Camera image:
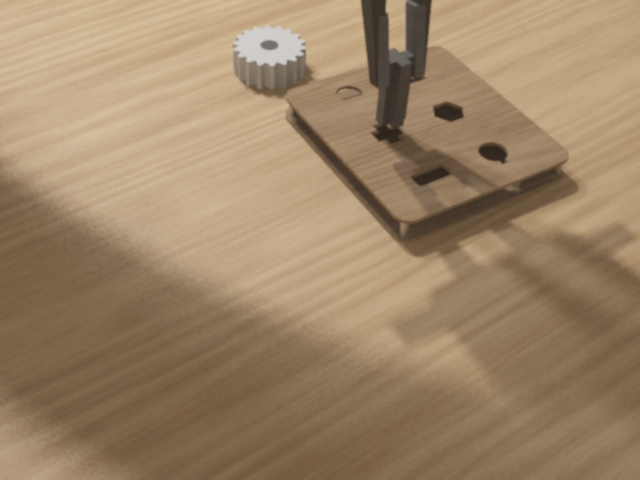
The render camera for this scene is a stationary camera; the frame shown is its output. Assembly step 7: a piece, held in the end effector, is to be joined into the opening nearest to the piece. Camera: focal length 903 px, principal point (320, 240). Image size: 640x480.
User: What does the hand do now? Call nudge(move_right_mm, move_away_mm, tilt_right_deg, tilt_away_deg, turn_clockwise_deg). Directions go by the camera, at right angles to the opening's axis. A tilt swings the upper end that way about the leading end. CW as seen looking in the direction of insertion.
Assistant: nudge(-0.3, 0.3, 0, 0, 0)
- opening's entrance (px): (388, 132)
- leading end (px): (390, 119)
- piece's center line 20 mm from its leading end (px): (394, 89)
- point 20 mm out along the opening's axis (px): (392, 103)
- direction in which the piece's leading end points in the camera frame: [-0.04, 0.71, 0.70]
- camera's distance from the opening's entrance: 51.7 cm

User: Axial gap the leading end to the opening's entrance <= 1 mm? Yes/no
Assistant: no
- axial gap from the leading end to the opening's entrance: 9 mm
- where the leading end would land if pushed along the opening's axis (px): (388, 132)
